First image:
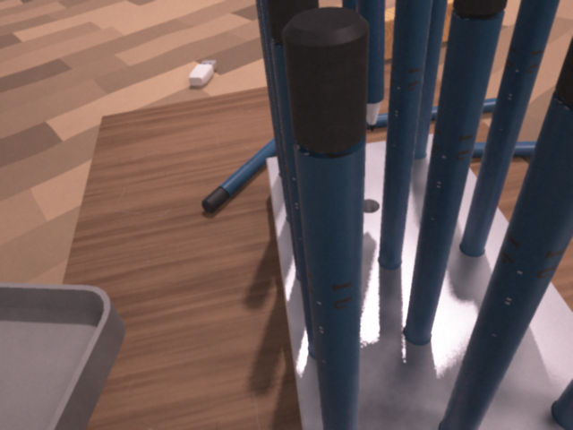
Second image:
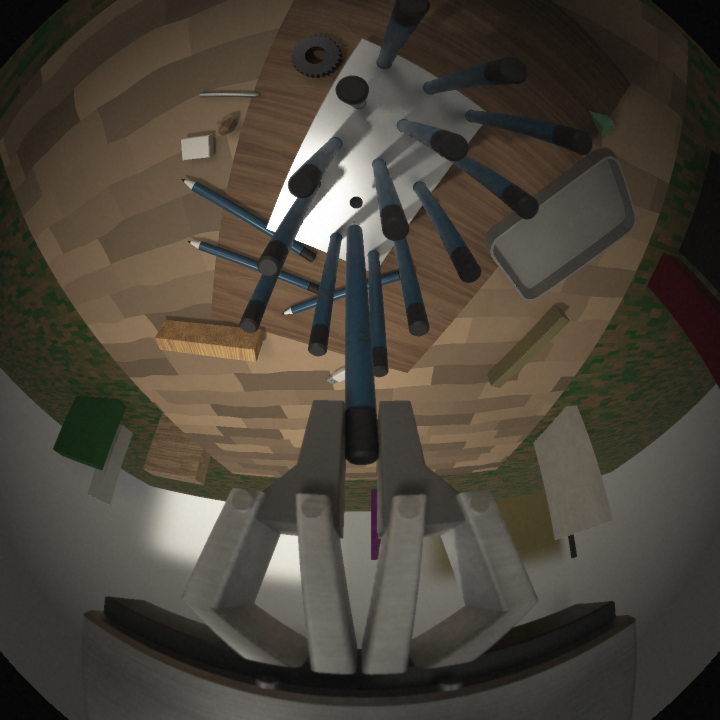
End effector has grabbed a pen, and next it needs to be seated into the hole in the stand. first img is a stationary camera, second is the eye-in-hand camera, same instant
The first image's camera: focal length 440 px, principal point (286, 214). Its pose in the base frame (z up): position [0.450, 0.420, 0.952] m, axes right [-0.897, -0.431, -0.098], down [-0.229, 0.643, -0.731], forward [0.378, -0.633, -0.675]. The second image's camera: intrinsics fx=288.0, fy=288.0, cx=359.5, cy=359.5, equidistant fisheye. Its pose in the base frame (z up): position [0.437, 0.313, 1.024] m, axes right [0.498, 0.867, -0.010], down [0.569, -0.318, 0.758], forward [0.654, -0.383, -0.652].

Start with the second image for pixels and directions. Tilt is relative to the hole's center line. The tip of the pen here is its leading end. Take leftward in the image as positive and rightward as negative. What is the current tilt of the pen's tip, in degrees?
2°
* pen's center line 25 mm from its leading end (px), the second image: (354, 239)
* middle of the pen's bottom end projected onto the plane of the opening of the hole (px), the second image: (355, 202)
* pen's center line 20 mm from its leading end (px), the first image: (371, 83)
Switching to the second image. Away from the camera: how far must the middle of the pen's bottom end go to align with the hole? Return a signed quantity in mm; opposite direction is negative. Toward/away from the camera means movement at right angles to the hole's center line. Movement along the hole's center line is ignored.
-0.1
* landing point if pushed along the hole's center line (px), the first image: (369, 205)
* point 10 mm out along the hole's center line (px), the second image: (355, 206)
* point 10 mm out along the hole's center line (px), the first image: (369, 189)
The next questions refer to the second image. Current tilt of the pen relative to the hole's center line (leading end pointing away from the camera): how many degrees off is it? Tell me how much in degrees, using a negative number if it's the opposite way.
-1
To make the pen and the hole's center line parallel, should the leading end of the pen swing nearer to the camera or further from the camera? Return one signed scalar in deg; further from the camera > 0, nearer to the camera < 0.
1
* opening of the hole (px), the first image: (368, 206)
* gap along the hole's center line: 39.5 mm
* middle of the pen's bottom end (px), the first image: (372, 130)
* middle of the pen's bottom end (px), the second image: (354, 222)
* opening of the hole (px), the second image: (356, 202)
